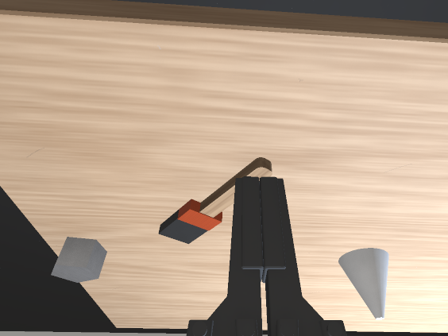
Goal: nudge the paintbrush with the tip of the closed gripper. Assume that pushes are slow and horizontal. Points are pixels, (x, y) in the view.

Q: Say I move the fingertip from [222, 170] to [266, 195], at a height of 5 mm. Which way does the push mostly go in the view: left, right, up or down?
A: right

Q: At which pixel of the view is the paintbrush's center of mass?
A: [206, 210]

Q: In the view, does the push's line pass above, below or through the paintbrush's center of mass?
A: Above it

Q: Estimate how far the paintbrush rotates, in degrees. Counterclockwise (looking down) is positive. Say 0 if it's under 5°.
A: -29
